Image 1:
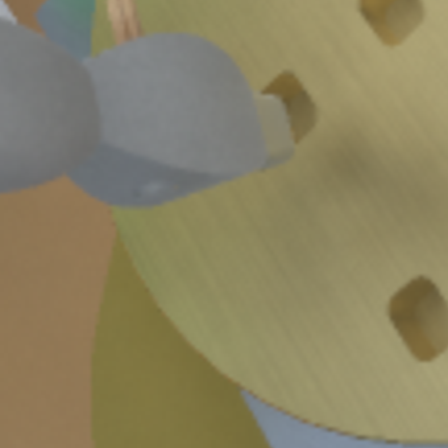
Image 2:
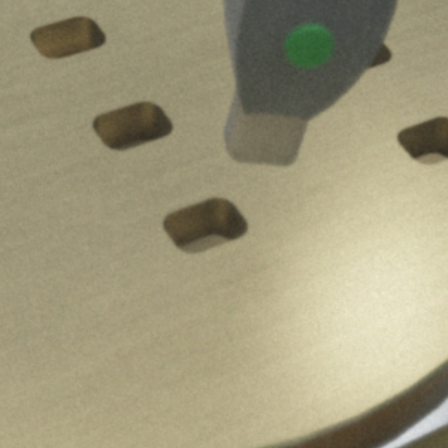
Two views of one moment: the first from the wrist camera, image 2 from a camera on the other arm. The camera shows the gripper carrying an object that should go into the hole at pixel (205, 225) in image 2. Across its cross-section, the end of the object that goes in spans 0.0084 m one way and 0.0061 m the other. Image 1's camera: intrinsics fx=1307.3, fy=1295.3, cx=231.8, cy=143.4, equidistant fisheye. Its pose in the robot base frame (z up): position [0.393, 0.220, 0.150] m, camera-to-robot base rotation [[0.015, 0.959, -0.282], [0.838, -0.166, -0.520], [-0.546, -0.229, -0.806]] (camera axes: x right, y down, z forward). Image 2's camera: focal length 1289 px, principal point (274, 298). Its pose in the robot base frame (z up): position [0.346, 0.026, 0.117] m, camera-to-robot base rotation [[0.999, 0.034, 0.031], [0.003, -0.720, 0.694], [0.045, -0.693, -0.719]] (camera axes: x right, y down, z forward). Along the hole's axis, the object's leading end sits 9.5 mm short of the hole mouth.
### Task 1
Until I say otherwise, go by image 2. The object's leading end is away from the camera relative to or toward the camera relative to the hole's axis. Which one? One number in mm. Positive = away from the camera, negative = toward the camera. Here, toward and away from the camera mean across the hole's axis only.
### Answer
4.0

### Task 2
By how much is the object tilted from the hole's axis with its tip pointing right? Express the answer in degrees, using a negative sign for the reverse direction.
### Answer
-8

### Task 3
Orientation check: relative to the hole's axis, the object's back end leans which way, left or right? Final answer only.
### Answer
right

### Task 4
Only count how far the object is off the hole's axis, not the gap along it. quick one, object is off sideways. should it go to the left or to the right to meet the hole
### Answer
to the left

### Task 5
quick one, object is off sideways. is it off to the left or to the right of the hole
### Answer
to the right

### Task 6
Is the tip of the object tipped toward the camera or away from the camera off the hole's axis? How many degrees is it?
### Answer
toward, 5 degrees

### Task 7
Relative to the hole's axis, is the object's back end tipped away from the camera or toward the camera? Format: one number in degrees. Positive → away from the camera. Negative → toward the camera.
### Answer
5

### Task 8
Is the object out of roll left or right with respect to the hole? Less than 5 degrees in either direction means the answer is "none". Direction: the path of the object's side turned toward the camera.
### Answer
left

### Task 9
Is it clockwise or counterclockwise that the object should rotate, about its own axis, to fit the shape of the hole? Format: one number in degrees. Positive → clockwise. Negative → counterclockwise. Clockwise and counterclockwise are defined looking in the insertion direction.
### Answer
-23

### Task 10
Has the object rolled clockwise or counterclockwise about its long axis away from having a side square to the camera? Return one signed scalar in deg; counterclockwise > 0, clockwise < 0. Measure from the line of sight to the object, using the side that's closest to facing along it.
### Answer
18
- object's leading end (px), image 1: (269, 132)
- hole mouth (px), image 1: (286, 109)
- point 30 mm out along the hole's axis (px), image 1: (131, 57)
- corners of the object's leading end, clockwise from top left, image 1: (241, 109), (281, 93), (298, 156), (257, 171)
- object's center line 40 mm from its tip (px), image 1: (56, 111)
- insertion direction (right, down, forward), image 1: [0.60, 0.17, 0.78]
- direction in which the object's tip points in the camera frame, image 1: [0.52, 0.04, 0.85]
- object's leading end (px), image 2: (259, 148)
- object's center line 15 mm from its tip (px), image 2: (290, 41)
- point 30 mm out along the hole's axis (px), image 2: (219, 23)
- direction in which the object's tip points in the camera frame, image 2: [-0.24, 0.68, 0.69]
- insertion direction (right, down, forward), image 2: [-0.09, 0.64, 0.76]
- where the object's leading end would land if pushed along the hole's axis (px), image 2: (253, 205)
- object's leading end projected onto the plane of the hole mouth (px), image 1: (313, 146)

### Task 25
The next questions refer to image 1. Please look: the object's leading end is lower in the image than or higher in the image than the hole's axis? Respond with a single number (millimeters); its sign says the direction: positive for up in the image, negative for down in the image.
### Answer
-3.4

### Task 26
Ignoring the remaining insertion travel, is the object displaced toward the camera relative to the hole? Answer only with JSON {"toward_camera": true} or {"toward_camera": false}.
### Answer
{"toward_camera": true}

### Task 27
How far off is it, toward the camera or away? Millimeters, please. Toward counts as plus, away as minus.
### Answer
+5.9 mm
